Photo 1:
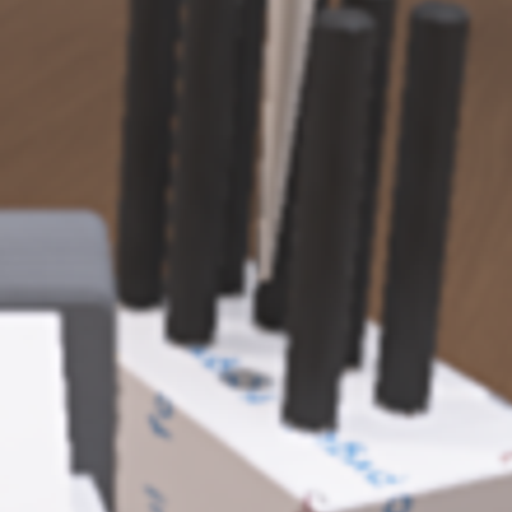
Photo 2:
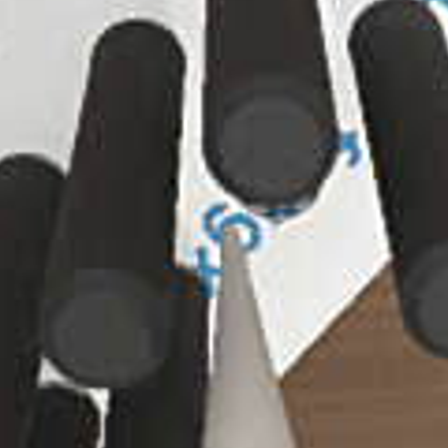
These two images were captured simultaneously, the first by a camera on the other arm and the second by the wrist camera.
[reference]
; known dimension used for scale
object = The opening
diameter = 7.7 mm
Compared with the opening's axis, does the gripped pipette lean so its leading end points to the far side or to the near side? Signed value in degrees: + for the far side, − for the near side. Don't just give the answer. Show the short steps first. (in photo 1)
If it were straight, the gripped pipette would be seen about 70° from end-on
It's seen about 68° from end-on
Its back end leans 70 - 68 = 2° to the near side, so its leading end points to the far side
Final answer: +2

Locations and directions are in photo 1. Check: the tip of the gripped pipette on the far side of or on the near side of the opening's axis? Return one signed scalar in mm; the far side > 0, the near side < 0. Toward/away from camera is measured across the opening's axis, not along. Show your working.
Photo 1: leading end at (264, 278), opening at (246, 379)
Photo 2: leading end at (230, 231), opening at (277, 176)
Let g be the gap along the axis, d the offset away from photo 1's camera, and s the offset to the right in photo 1
s ≈ 1.3 mm
In photo 1 it looks 13.4 mm out along the axis: 0.92 g + 0.39 d = 13.4
In photo 2 it looks -3.7 mm across the axis (right is positive): -0.98 d - 0.19 s = -3.7
Solving: g = 13.1 mm, d = 3.5 mm
Final answer: +3.5

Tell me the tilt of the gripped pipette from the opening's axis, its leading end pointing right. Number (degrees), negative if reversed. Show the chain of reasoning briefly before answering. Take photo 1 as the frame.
Leading end at (264, 278)
30 mm back along its center line: (285, 59)
If it were straight, that would be at (281, 57)
The difference has a component of 4.6 px right
At about 7.91 px/mm, that's 4.6 / 7.91 = 0.6 mm
Its back end leans asin(0.6 / 30) = 1° that way, so its leading end points left
Final answer: -1

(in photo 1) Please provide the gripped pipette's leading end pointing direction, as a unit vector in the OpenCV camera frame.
[-0.06, 0.95, 0.30]

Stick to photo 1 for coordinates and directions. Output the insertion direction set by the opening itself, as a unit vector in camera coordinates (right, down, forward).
[-0.04, 0.96, 0.27]

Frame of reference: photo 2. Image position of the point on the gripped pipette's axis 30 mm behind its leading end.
(243, 394)

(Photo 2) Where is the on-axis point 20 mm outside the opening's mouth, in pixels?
(283, 269)

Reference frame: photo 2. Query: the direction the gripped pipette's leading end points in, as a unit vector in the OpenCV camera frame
[-0.02, -0.40, 0.92]

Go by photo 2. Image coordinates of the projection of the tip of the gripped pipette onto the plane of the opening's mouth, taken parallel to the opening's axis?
(230, 172)

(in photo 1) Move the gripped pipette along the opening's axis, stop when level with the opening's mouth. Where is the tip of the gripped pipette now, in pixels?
(256, 370)

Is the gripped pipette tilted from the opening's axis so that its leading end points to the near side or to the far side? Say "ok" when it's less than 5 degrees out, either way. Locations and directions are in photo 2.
ok
